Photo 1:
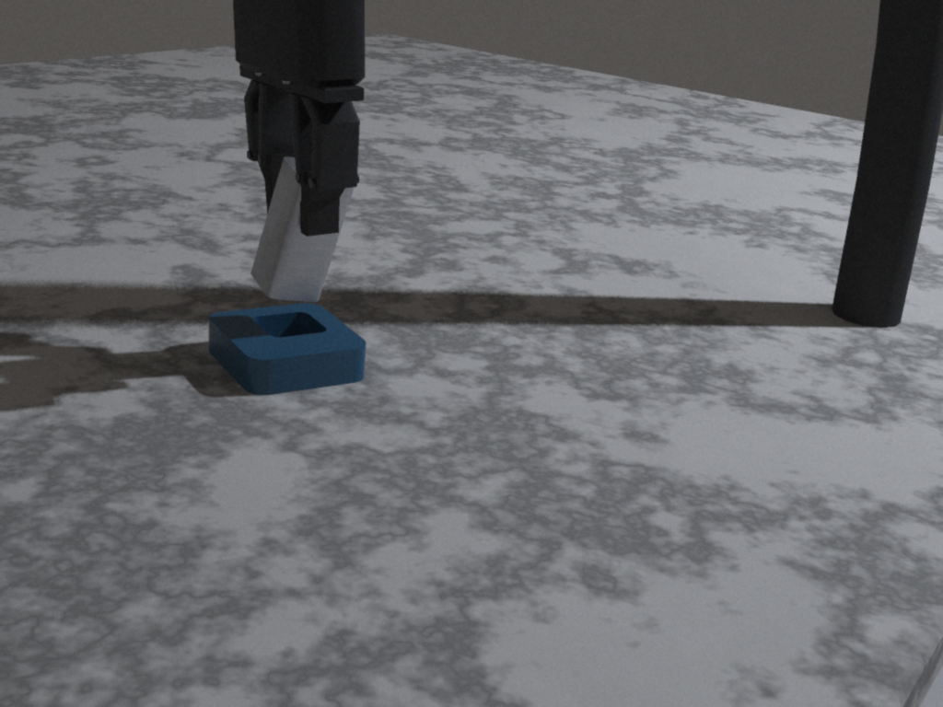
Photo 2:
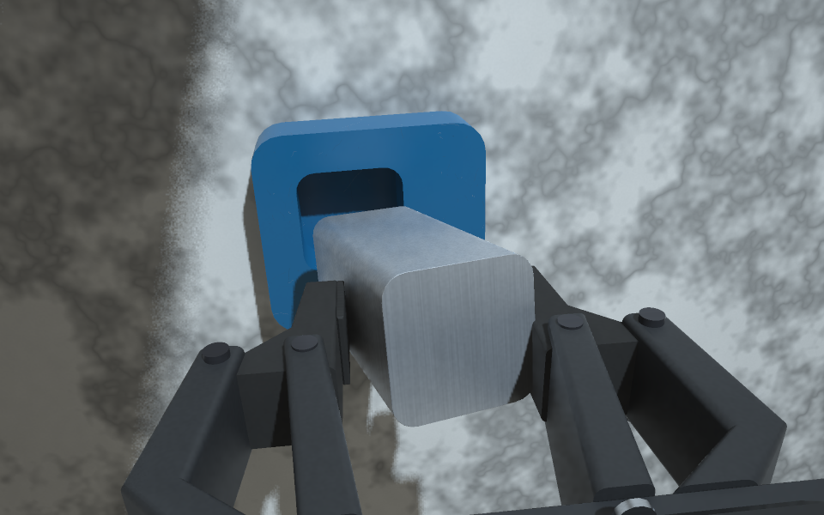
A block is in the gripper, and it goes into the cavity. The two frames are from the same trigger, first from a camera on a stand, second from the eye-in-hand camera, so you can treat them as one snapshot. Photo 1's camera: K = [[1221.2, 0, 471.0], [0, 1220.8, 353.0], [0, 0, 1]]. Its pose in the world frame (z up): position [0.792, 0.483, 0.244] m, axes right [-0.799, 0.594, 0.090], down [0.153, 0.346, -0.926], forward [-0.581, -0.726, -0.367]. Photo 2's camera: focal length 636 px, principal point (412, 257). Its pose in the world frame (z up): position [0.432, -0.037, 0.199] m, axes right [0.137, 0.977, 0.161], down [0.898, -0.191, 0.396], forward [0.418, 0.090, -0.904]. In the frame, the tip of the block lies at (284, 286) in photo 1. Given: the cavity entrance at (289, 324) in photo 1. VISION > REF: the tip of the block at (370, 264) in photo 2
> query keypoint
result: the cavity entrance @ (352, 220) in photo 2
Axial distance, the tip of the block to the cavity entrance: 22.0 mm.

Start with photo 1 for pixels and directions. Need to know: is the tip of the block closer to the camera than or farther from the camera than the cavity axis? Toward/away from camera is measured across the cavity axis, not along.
Closer

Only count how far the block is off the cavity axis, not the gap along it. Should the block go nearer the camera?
No

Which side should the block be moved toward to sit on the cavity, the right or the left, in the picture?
right

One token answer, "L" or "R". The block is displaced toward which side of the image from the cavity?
L

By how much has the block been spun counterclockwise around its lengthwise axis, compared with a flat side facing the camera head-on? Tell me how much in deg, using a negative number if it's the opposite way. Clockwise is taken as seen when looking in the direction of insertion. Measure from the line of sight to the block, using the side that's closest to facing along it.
29

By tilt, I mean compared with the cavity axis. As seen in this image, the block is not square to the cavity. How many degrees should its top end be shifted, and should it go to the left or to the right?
13 degrees, to the left

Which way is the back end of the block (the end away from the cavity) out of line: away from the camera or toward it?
Toward it

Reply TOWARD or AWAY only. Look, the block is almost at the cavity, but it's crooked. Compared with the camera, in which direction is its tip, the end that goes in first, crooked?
AWAY
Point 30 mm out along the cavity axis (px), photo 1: (291, 268)
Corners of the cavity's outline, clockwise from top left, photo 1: (249, 317), (305, 311), (330, 331), (272, 338)
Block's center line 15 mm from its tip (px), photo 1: (292, 260)
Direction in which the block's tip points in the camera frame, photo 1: [-0.33, 0.85, 0.41]
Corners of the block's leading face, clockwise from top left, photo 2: (310, 218), (416, 204), (424, 305), (323, 324)
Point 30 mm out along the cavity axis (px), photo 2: (361, 261)
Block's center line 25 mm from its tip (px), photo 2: (398, 287)
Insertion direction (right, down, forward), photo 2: [-0.16, -0.40, 0.90]
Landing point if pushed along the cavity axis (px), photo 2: (363, 234)
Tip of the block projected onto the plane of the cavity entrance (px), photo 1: (283, 327)
